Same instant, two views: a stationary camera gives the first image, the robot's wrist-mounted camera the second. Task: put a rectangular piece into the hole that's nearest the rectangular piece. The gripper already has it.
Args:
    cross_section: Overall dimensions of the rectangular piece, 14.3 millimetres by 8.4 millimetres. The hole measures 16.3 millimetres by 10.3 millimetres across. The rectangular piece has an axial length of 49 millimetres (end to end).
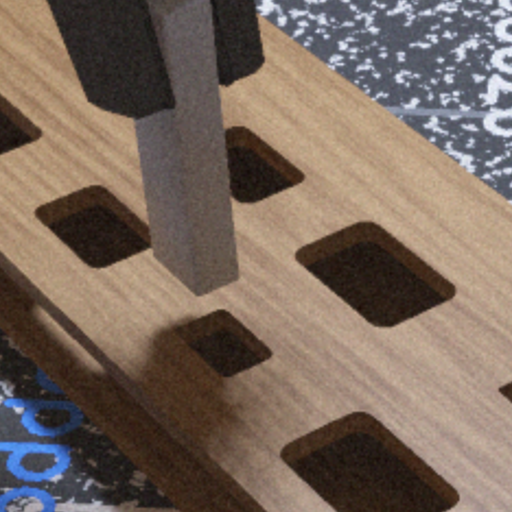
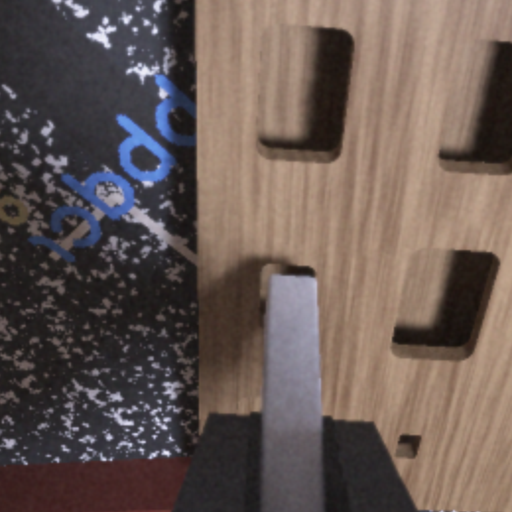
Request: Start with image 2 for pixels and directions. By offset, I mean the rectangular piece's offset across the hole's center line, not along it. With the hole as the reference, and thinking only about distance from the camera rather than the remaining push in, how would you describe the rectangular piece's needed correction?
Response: Further from the camera

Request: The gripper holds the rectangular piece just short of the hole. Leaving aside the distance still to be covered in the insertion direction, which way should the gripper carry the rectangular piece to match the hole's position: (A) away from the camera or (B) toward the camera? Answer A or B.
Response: A
